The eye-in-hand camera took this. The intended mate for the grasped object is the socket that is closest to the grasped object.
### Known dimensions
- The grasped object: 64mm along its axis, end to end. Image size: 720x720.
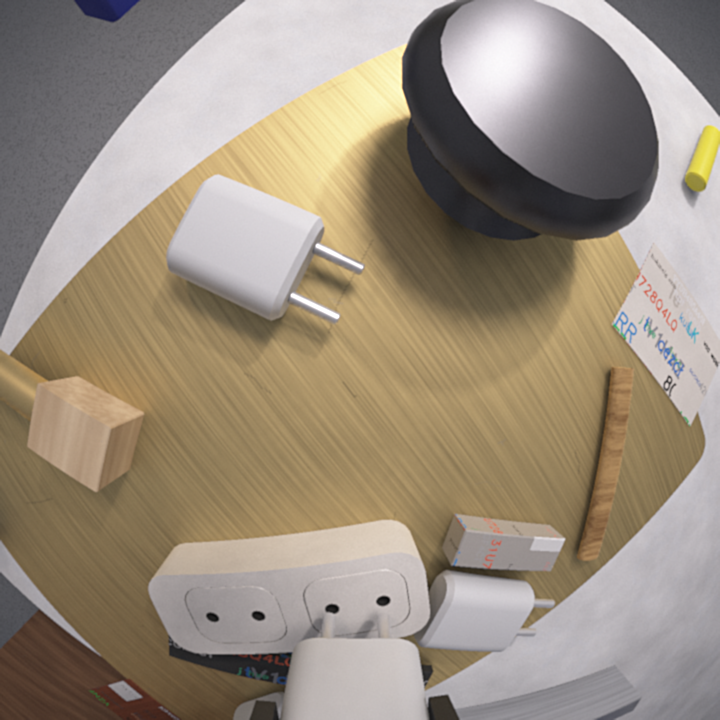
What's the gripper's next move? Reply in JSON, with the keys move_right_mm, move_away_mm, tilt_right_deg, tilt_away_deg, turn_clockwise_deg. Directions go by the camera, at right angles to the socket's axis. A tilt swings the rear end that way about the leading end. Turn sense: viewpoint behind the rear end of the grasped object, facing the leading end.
{"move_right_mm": 0.9, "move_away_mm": -0.3, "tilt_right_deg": 4, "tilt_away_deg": -3, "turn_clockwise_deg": -9}
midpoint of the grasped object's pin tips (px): (356, 616)
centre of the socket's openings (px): (357, 605)
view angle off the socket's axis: 40°
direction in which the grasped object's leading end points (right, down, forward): [0.00, -0.12, 0.99]
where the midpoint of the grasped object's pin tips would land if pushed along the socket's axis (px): (355, 606)
